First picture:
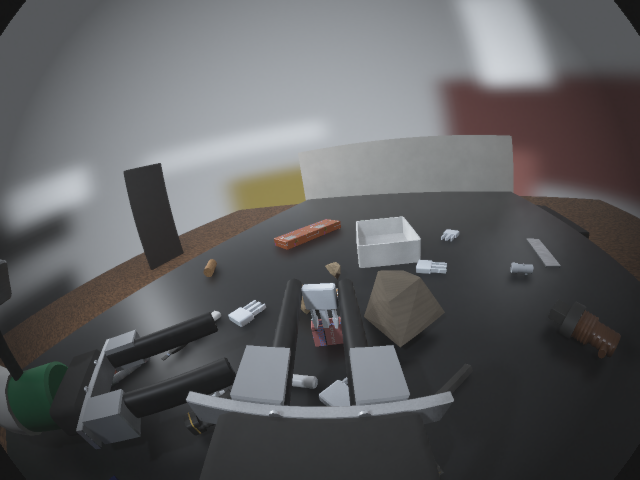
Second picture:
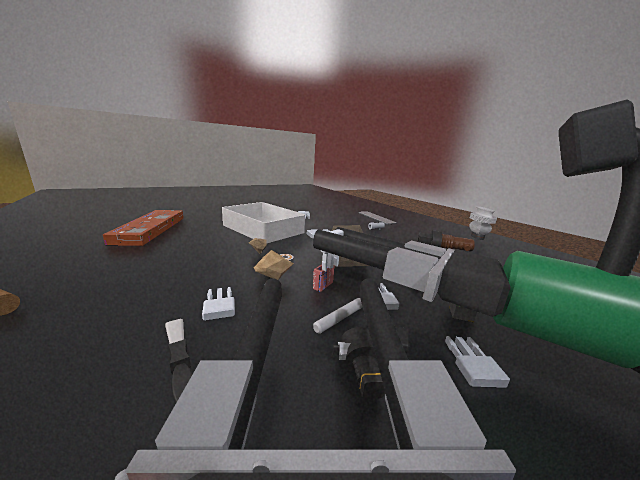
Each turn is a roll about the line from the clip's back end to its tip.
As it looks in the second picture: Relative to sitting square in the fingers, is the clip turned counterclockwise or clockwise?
clockwise
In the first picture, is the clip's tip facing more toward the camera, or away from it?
away
